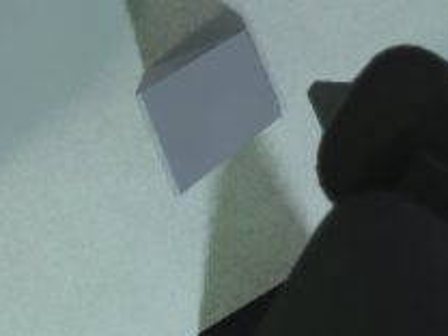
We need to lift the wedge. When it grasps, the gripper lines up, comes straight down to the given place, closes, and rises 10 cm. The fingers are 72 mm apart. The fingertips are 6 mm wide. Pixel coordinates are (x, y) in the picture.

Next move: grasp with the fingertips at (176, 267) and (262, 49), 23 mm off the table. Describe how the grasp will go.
It slips out as the fingers close.
